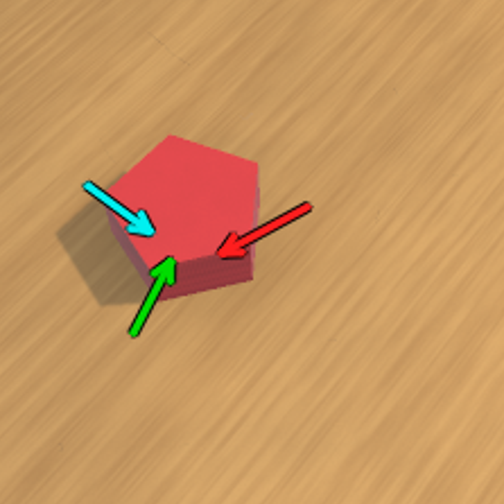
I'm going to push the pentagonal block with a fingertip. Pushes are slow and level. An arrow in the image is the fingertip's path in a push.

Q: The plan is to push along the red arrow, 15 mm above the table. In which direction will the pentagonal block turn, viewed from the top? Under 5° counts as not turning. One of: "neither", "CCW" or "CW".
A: CW
